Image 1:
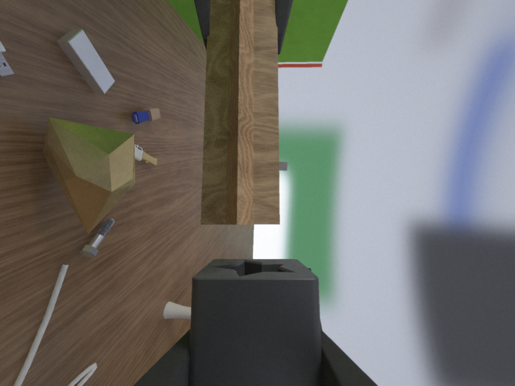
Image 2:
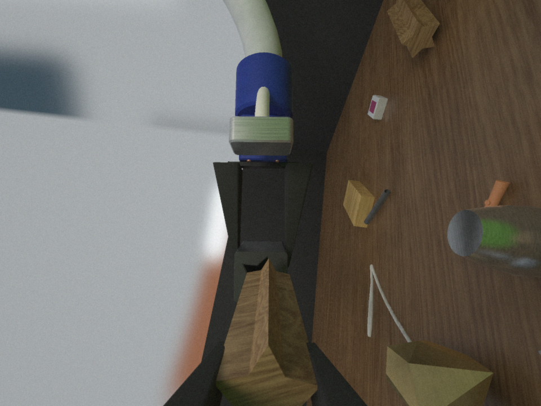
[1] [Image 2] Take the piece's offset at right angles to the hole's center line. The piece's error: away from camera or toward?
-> Toward the camera.
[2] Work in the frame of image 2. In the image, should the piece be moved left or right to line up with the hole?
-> Left
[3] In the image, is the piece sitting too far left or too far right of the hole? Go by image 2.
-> Right
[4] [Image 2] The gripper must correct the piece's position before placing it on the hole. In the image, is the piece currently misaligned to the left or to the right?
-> To the right
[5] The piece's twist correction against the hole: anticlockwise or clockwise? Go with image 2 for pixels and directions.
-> The twist correction is clockwise.
